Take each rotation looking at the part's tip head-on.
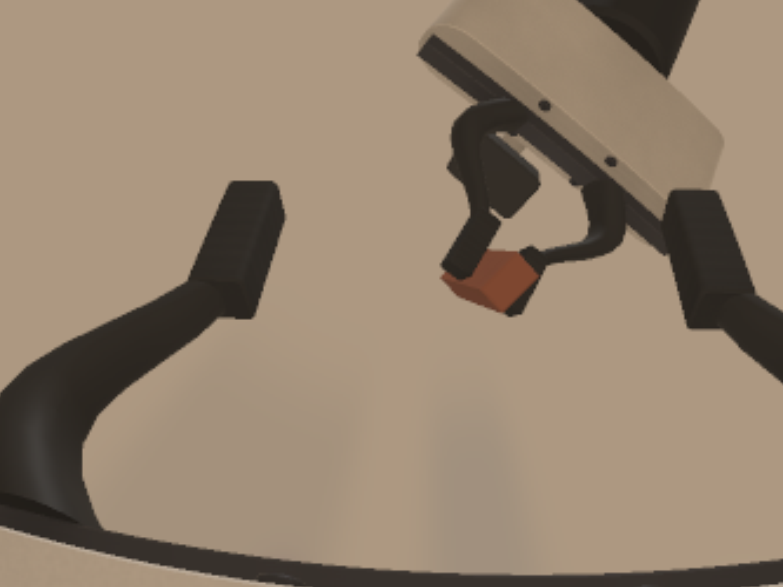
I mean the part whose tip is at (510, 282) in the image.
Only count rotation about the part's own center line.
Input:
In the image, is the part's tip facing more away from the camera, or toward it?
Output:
toward
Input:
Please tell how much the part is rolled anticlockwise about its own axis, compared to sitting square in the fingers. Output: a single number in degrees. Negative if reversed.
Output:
-10
